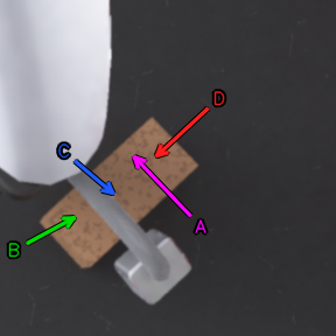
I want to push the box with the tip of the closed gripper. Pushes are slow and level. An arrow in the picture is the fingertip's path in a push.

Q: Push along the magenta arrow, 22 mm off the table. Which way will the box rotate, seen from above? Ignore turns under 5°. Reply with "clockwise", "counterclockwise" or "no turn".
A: counterclockwise
